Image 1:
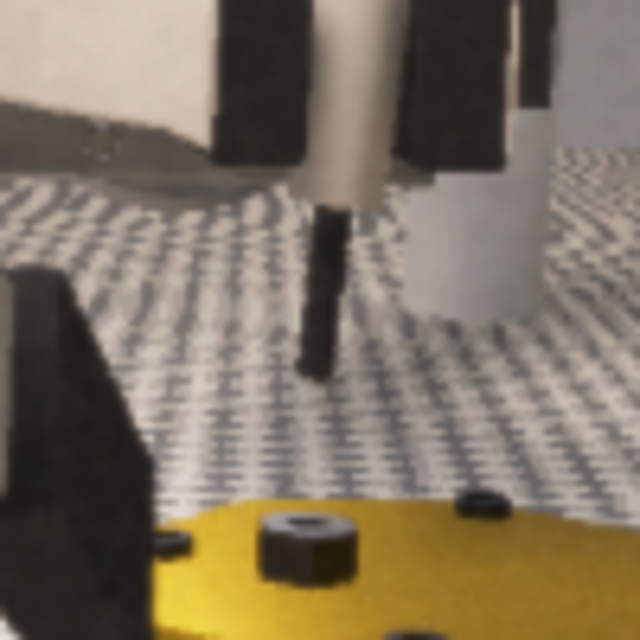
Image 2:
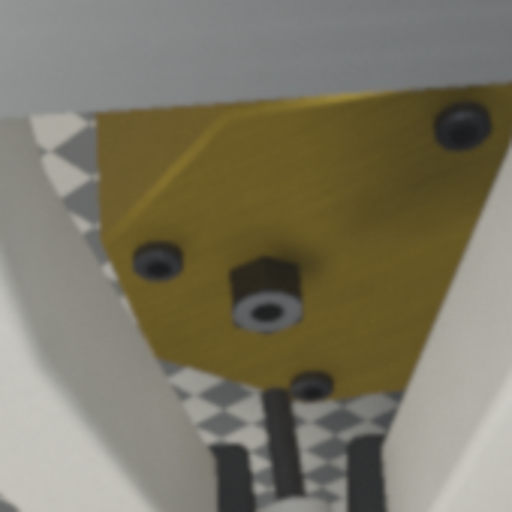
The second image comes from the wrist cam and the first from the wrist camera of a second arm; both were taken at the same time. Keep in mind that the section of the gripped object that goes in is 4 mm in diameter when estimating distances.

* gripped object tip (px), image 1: (313, 380)
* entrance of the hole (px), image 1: (308, 523)
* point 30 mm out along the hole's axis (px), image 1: (329, 226)
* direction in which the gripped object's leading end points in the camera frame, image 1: [-0.13, 0.97, 0.19]
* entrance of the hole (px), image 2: (267, 312)
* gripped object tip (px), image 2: (275, 391)
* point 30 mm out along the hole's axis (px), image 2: (286, 511)
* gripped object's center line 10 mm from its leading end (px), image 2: (285, 459)
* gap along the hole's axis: 0.0141 m
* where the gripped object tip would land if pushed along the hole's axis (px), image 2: (266, 300)
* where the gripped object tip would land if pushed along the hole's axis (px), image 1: (304, 516)
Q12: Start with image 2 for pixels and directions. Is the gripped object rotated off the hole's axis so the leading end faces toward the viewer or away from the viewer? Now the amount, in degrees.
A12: 0°
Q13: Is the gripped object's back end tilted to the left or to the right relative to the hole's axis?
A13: right
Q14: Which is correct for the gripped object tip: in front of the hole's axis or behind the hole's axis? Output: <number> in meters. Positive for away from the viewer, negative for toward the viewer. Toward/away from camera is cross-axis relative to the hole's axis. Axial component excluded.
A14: -0.0029
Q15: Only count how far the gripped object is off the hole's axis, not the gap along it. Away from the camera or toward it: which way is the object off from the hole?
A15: toward
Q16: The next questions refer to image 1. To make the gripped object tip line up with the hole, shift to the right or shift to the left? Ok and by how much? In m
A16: right, 0.0005 m
